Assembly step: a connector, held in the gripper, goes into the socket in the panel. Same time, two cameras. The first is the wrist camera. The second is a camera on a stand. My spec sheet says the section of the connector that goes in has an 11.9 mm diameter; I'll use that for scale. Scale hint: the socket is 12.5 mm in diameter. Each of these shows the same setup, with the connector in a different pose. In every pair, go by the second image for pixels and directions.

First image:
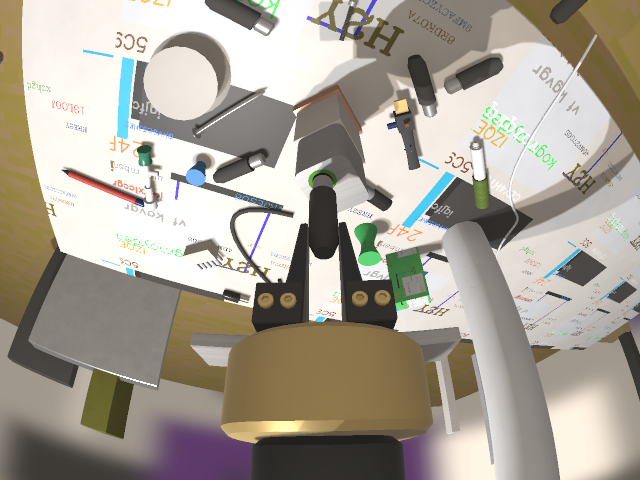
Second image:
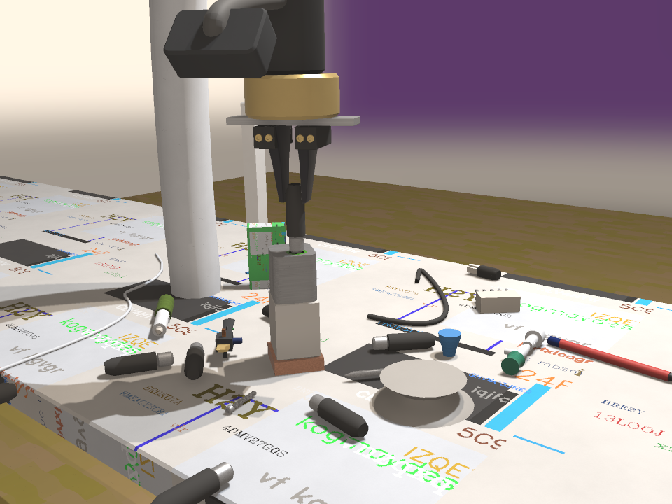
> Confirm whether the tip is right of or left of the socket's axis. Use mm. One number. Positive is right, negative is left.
0.0
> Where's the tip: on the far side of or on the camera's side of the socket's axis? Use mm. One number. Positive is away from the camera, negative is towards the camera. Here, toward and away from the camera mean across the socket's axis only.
0.0
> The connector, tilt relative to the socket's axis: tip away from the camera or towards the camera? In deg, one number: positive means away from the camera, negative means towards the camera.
0
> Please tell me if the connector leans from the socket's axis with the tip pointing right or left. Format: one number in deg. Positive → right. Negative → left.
0

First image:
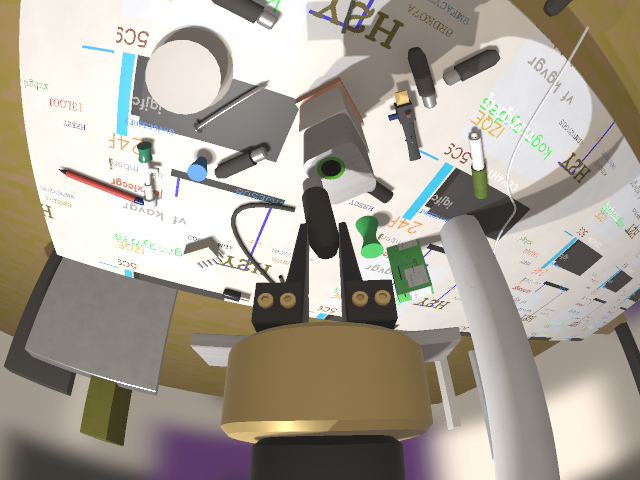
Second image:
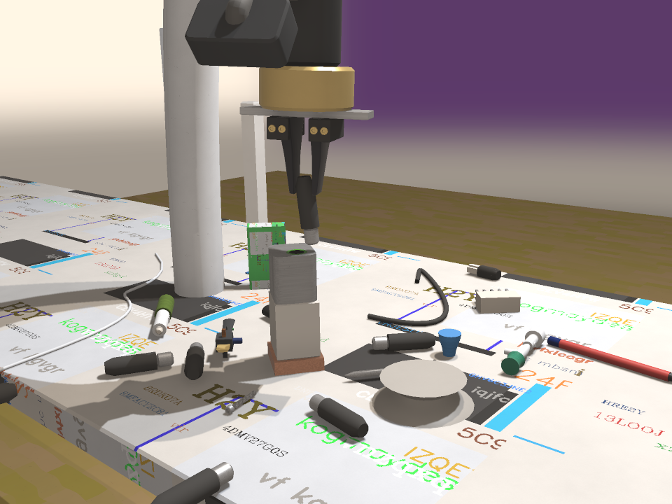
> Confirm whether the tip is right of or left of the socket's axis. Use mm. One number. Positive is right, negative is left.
13.1
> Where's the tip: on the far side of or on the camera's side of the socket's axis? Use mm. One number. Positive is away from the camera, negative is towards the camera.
1.6
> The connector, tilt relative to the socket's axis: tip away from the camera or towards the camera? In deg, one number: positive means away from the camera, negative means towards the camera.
-1
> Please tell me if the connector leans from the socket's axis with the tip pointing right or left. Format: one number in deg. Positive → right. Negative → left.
6
